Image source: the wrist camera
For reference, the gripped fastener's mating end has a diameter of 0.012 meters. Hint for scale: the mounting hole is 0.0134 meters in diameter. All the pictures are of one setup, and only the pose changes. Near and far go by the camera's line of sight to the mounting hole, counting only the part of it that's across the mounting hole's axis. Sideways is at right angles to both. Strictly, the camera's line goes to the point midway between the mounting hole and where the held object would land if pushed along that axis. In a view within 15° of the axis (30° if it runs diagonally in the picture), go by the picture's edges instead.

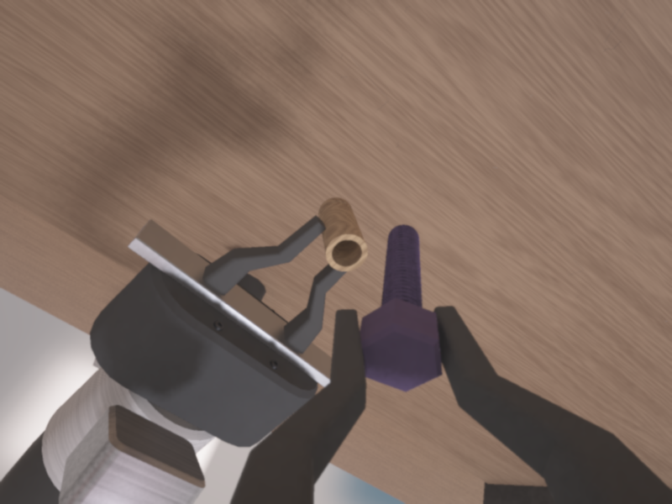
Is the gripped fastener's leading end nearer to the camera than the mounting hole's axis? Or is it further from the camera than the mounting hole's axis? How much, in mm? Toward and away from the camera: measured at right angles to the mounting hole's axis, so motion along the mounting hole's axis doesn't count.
Nearer, 7.1 mm

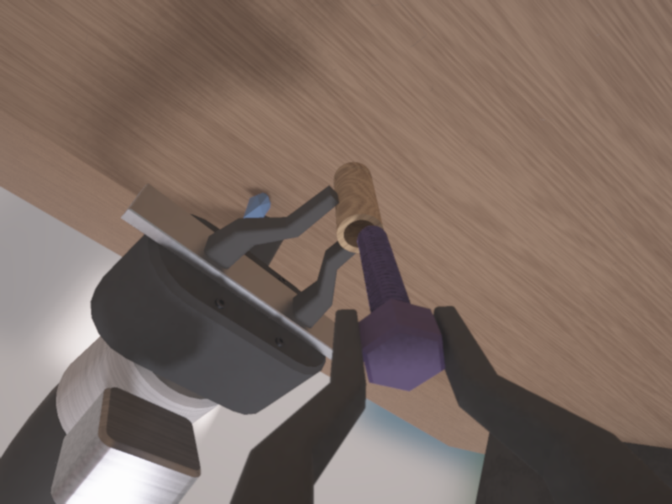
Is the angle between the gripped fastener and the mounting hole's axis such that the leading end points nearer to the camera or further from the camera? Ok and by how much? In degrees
Further, 9°

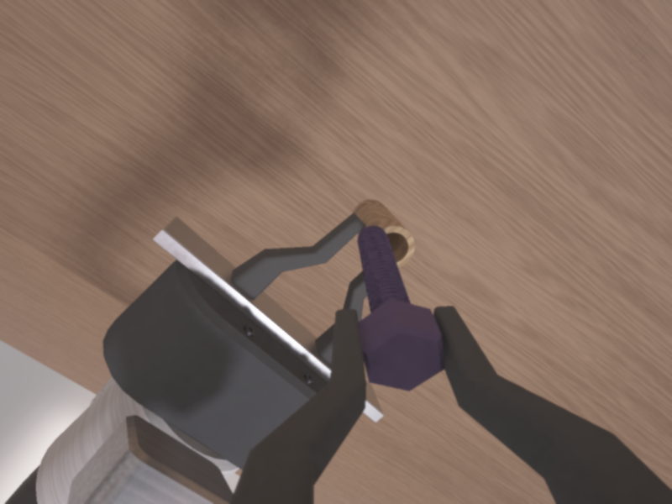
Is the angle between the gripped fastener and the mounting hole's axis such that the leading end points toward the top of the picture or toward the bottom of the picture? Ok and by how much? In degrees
Up, 7°
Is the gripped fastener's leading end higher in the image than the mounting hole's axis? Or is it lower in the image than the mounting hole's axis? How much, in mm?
Higher, 5.4 mm

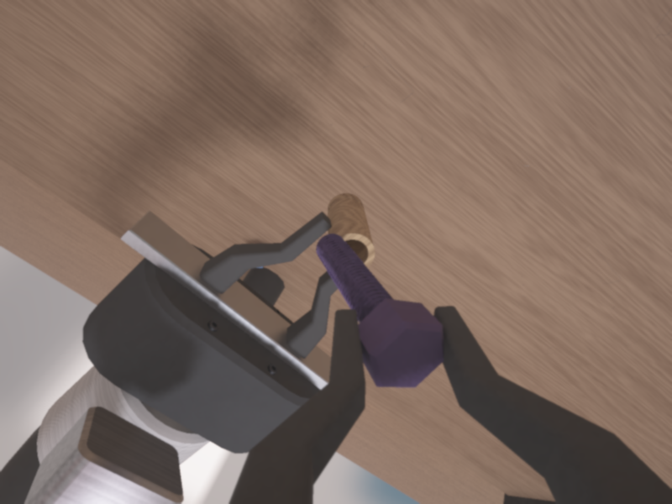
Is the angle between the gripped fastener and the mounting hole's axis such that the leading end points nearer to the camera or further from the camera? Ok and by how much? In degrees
Further, 2°
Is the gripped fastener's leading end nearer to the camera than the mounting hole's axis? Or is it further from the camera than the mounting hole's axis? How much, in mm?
Nearer, 7.2 mm

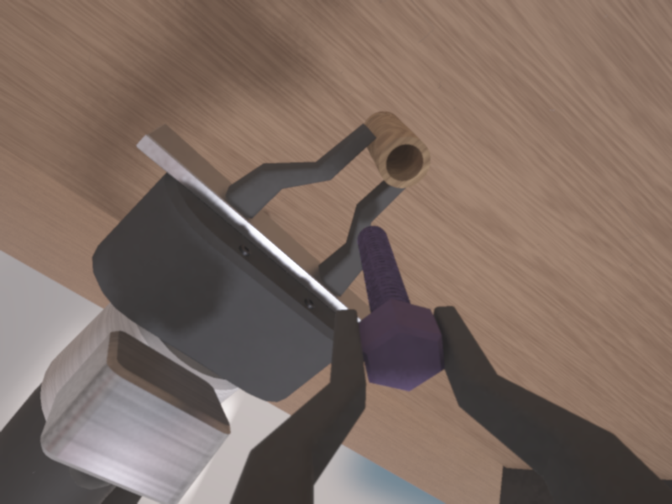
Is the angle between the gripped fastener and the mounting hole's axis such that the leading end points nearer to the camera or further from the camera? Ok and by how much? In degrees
Further, 3°
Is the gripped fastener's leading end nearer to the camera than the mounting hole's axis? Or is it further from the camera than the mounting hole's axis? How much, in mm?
Further, 21.2 mm

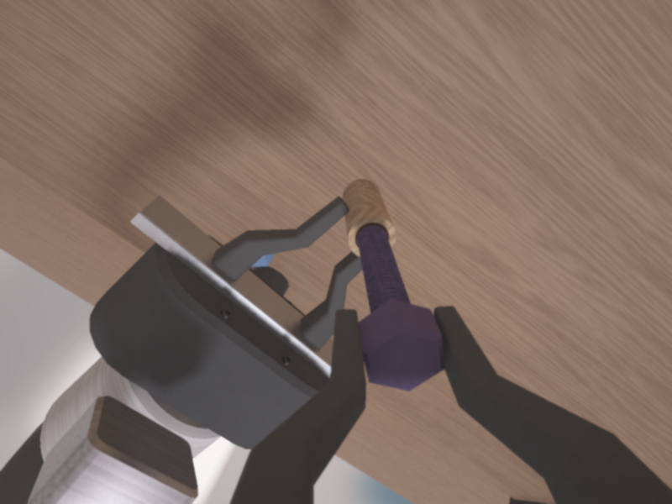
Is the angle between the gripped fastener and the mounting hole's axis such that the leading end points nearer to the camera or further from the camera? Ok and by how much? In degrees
0°
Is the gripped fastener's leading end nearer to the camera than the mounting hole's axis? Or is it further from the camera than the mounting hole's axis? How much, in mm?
0.0 mm

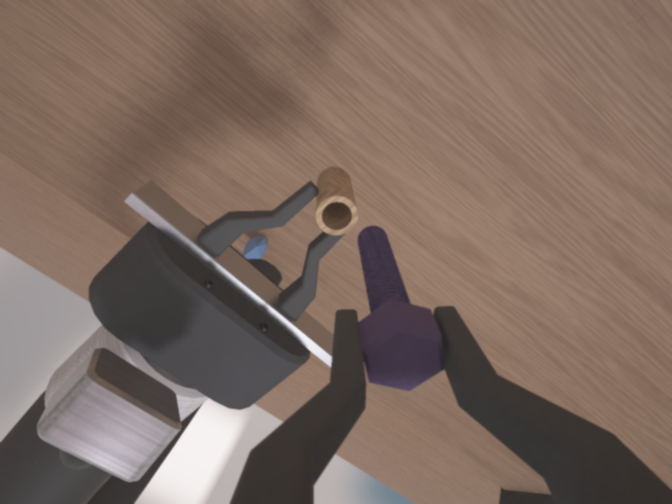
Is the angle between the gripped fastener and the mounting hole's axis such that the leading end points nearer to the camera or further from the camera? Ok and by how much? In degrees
0°
